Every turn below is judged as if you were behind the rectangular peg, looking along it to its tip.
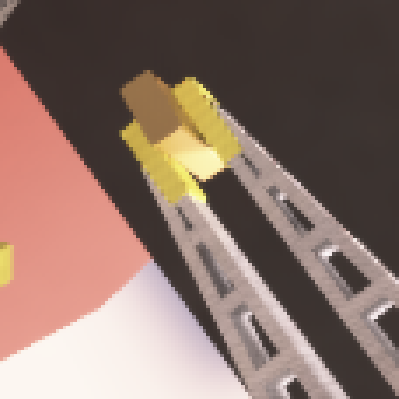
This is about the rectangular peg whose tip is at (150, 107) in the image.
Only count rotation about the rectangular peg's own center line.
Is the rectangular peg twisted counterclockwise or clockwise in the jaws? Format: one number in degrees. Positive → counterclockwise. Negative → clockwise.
5
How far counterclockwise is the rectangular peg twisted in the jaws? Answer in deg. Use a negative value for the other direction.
5
